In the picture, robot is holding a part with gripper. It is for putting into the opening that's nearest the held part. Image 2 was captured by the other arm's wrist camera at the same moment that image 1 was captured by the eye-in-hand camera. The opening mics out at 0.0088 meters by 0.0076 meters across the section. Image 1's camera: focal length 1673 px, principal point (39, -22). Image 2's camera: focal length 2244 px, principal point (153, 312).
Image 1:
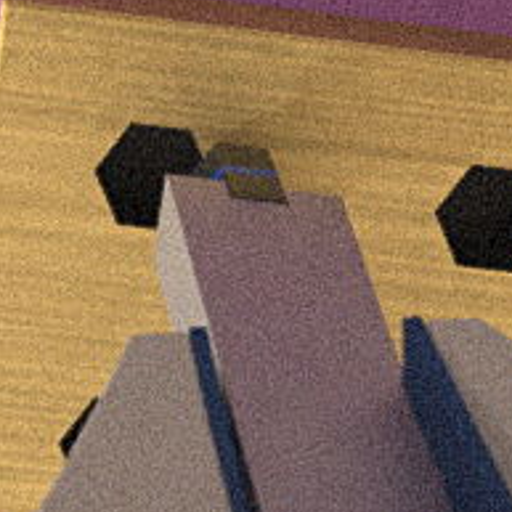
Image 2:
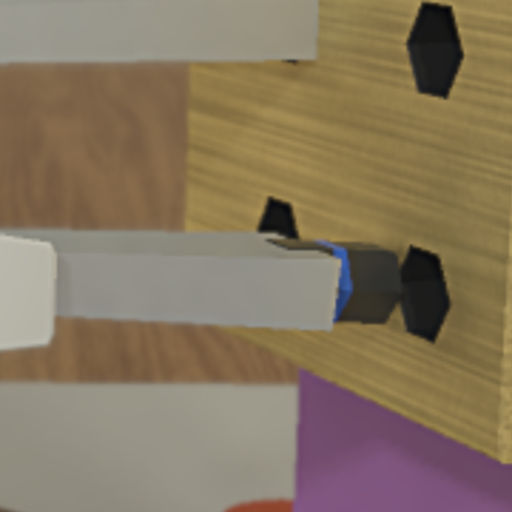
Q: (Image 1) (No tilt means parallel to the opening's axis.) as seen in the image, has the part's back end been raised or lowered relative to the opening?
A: it's been lowered.

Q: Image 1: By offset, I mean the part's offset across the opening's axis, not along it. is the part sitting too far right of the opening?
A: yes

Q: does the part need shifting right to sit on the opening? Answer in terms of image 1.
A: no
